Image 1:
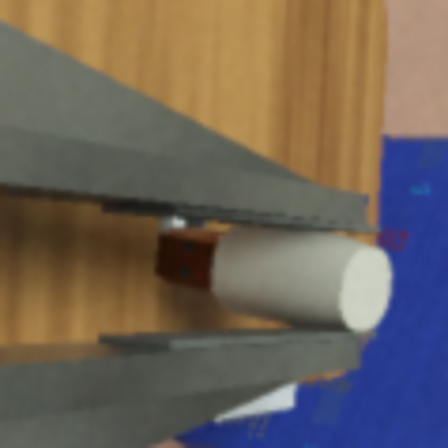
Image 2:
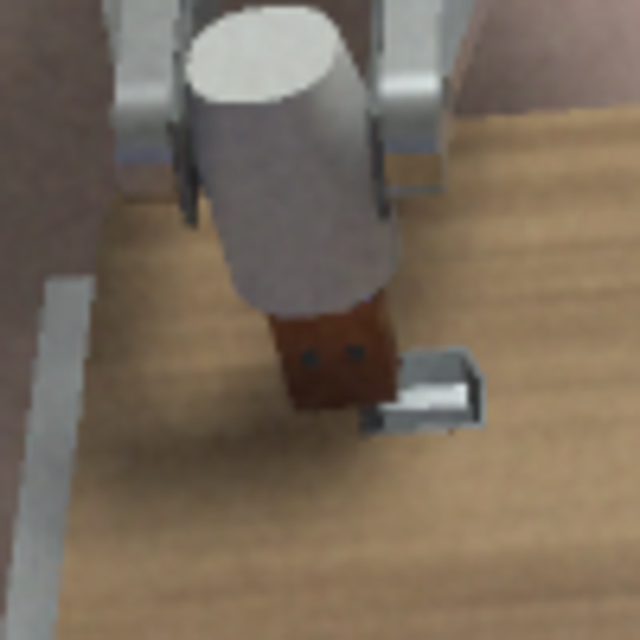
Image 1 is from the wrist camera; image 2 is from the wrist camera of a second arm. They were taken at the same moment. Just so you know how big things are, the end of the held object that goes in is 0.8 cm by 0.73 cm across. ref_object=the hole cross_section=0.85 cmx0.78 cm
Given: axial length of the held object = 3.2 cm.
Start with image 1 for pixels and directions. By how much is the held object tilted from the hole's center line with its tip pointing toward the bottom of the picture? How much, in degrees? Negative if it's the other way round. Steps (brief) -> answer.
Tip at [175, 254]
30 mm back along its center line: [354, 286]
If it were straight, that would be at [356, 270]
The difference has a component of 16.5 px toward the bottom of the picture
At about 7.85 px/mm, that's 16.5 / 7.85 = 2.1 mm
Its back end leans asin(2.1 / 30) = 4° that way, so its tip points toward the top of the picture
Final answer: -4

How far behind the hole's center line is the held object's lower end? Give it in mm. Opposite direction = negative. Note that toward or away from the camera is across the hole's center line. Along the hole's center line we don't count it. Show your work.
Image 1: tip at [175, 254], hole at [183, 215]
Image 2: tip at [350, 376], hole at [422, 390]
Let g be the gap along the axis, d the offset away from image 1's camera, and s the offset downward in image 1
s ≈ 5.5 mm
In image 1 it looks -0.9 mm out along the axis: 0.73 g + 0.68 d - 0.02 s = -0.9
In image 2 it looks 2.0 mm out along the axis: 0.71 g - 0.7 d + 0.1 s = 2.0
Solving: g = 0.4 mm, d = -1.6 mm
Final answer: -1.6

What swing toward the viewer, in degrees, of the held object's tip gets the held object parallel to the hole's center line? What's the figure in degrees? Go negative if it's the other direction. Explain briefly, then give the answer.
If it were straight, the held object would be seen about 47° from end-on
It's seen about 47° from end-on
Its back end leans 47 - 47 = 0°
Final answer: 0

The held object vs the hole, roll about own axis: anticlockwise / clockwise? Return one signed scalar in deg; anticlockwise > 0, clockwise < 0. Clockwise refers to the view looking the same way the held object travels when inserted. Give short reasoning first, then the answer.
Across its tip, its midline runs from [171, 283] to [178, 225]
Matched to the hole, that would run from [172, 283] to [178, 225]
So it's rolled about 1° clockwise
Final answer: -1

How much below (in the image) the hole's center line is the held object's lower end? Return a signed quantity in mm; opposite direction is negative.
5.5
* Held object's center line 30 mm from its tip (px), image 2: [267, 74]
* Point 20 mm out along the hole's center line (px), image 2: [392, 194]
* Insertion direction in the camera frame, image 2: [0.04, 0.73, 0.68]
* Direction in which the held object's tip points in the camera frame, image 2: [0.11, 0.73, 0.67]
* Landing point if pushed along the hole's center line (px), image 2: [350, 379]
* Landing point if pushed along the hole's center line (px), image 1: [172, 254]

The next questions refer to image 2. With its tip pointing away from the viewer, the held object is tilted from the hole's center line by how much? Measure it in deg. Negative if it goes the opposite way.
-1
